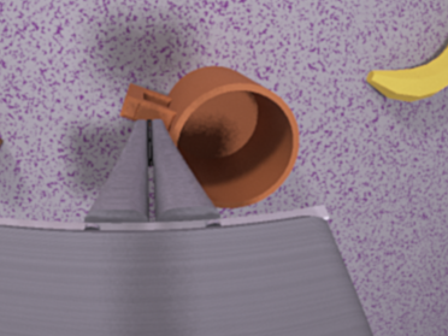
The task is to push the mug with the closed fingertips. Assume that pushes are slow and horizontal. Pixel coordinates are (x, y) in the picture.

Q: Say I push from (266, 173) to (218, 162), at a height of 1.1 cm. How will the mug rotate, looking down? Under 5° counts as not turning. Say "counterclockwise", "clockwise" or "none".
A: clockwise

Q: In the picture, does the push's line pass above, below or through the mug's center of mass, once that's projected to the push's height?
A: Below it

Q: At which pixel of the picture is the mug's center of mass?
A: (212, 124)

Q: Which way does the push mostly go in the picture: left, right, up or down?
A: left
